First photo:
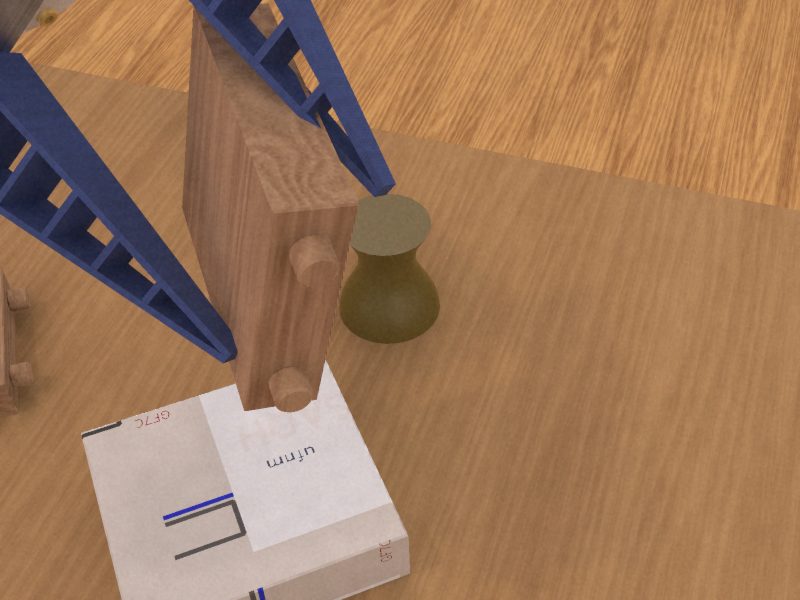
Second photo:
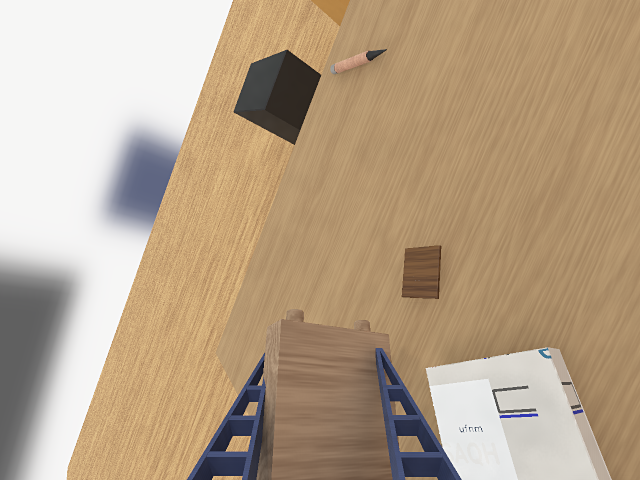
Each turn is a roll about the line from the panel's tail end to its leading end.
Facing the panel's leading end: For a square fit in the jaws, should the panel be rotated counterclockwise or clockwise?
clockwise

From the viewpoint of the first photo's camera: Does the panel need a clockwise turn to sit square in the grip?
yes

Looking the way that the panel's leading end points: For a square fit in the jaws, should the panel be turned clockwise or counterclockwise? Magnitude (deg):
counterclockwise, 31 degrees
